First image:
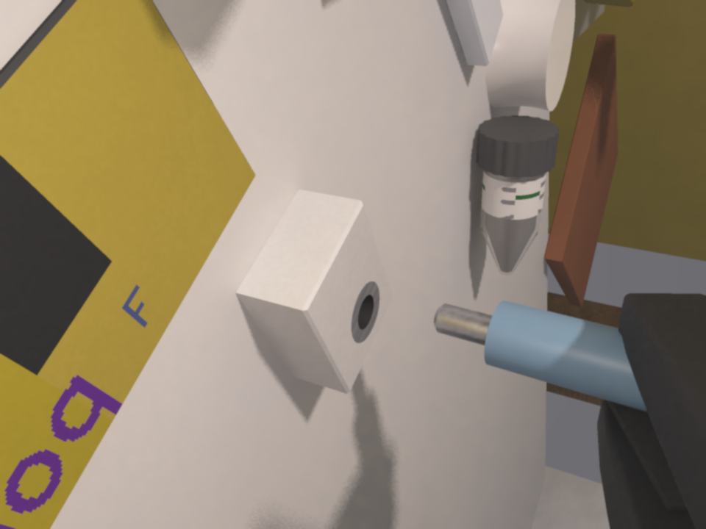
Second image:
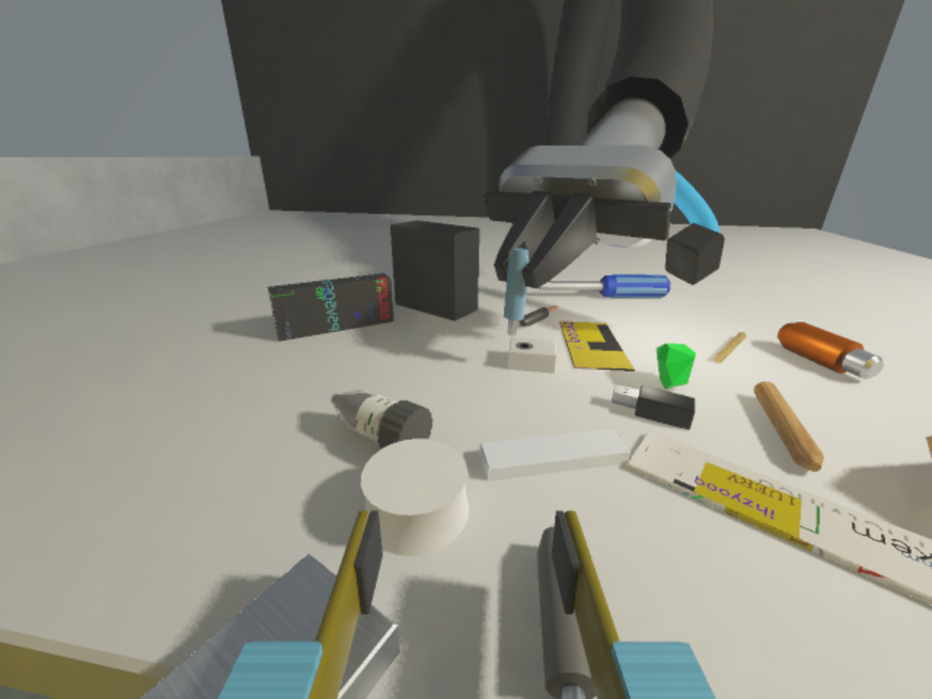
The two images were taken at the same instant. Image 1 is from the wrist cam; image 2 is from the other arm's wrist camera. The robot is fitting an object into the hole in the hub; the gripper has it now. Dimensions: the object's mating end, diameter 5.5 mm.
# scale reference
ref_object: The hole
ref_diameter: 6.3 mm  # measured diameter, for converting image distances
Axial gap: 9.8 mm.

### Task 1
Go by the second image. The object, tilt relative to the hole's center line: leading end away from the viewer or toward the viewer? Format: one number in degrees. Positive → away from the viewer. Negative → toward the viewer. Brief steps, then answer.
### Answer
If it were straight, the object would be seen about 66° from end-on
It's seen about 69° from end-on
Its back end leans 69 - 66 = 3° away from the viewer, so its leading end points toward the viewer
Answer: -3

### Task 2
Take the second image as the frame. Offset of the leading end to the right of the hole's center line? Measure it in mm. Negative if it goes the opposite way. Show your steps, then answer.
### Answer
Leading end at (511, 334), hole at (524, 345)
Gap along the axis ≈ 9.8 mm
Pushed straight in, it lands at (510, 349)
Its miss has a component of 13.5 px to the left
Scale that way ≈ 1.68 px/mm
Offset = 13.5 / 1.68 = 8.0 mm
Answer: -8.0

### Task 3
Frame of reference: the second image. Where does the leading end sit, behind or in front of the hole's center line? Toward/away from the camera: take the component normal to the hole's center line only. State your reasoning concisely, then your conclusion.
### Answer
The second image: leading end at (511, 334), hole at (524, 345)
The first image: leading end at (438, 316), hole at (365, 312)
Let g be the gap along the axis, d the offset away from the second image's camera, and s the offset to the right in the second image
s ≈ -8.1 mm
In the second image it looks 5.9 mm out along the axis: 0.91 g + 0.42 d + 0.01 s = 5.9
In the first image it looks -2.4 mm across the axis (down is positive): 0.89 d - 0.45 s = -2.4
Solving: g = 9.7 mm, d = -6.8 mm
Answer: In front
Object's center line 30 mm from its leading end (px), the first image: (610, 363)
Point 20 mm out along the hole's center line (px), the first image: (477, 340)
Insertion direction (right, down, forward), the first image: [-0.89, -0.20, 0.42]
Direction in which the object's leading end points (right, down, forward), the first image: [-0.86, -0.21, 0.47]
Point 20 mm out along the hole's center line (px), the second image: (526, 315)
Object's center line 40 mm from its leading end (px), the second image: (518, 267)
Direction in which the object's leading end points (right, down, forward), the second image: [-0.06, 0.92, 0.38]
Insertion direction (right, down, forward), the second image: [-0.01, 0.91, 0.41]
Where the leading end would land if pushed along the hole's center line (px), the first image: (389, 304)

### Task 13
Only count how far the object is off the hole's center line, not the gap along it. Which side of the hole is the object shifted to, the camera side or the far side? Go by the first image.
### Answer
The far side, 10.3 mm.
